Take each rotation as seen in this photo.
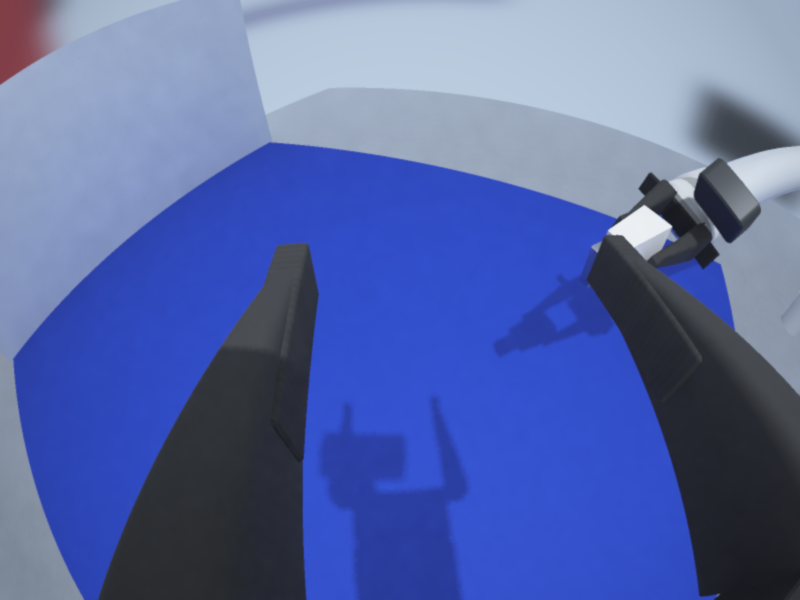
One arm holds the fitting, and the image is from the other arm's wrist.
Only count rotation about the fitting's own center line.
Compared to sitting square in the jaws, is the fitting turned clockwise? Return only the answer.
no
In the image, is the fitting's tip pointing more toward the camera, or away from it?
toward
